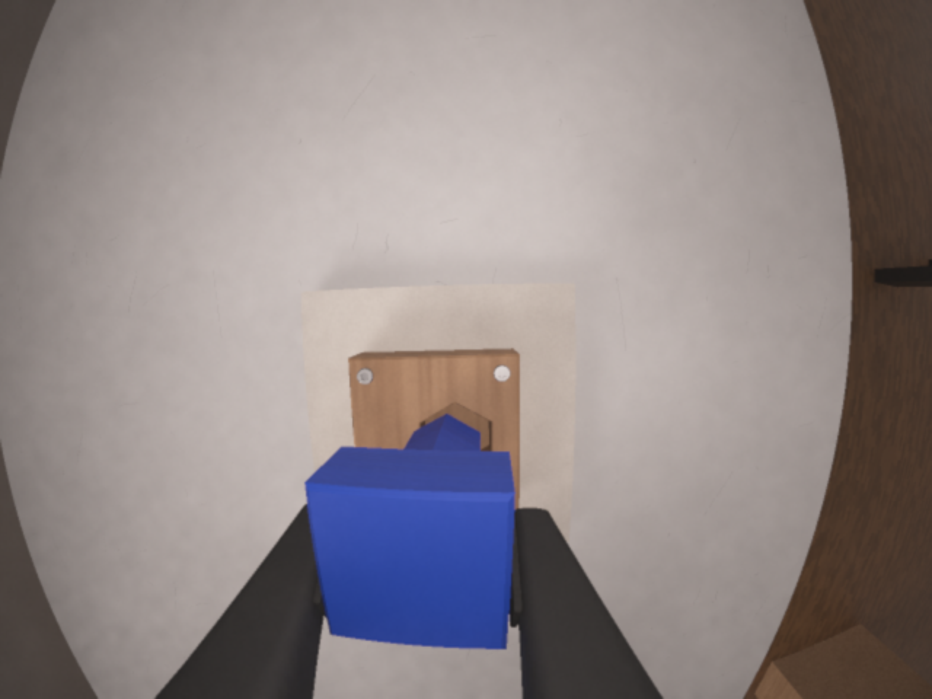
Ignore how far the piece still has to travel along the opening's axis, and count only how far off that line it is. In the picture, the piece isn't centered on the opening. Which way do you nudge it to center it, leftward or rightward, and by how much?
Rightward, 2.4 mm
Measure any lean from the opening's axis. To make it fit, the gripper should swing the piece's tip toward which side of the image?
Left
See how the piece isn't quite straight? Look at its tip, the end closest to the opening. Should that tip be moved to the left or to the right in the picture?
Left
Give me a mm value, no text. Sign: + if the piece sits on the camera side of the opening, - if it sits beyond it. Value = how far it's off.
-1.4
